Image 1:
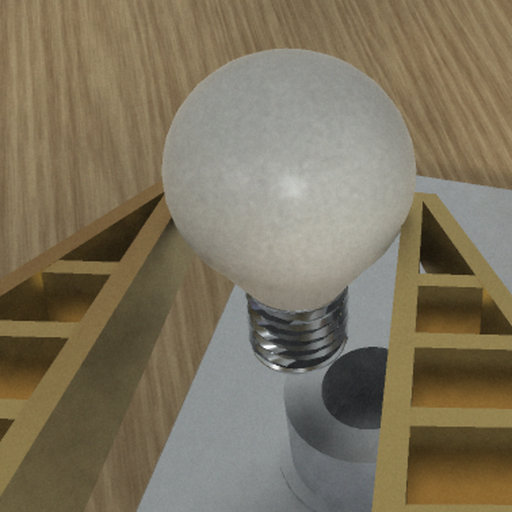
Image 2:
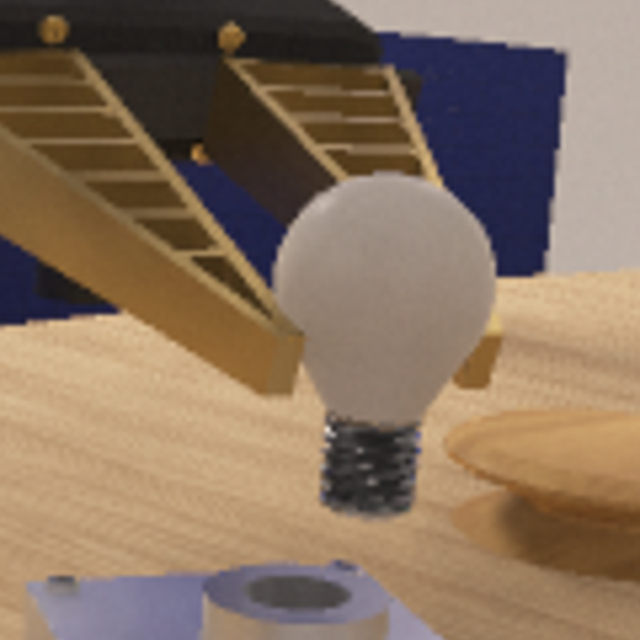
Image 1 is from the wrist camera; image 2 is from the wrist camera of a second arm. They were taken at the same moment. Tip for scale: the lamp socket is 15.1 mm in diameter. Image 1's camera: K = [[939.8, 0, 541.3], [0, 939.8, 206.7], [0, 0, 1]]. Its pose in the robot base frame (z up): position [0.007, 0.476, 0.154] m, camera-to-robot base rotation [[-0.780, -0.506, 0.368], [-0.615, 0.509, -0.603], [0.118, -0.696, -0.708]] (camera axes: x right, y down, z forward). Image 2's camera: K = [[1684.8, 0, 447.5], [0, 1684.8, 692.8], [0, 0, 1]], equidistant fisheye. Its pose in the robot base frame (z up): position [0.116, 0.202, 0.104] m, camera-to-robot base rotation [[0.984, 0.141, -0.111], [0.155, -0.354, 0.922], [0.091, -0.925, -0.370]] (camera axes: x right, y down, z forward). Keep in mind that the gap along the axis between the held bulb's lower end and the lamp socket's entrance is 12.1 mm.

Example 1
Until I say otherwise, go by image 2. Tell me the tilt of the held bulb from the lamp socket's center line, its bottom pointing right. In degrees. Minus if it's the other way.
0
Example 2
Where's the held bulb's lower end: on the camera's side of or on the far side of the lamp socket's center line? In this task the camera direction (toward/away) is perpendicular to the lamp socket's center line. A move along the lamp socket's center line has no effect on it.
Far side
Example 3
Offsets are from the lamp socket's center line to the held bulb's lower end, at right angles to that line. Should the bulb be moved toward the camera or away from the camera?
toward the camera
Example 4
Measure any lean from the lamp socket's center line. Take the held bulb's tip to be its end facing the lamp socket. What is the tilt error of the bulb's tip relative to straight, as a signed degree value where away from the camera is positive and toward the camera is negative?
+4°
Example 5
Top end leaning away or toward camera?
toward
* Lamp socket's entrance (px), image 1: (371, 386)
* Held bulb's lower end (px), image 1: (299, 338)
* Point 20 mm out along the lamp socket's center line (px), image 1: (369, 306)
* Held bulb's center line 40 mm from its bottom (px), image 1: (291, 116)
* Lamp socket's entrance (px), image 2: (297, 592)
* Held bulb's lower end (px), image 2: (366, 503)
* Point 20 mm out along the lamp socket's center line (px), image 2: (306, 453)
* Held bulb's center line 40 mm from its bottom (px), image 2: (391, 222)
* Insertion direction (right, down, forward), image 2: [-0.09, 0.92, 0.37]
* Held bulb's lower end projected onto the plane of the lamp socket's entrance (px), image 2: (359, 585)
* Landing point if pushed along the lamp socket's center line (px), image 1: (304, 385)
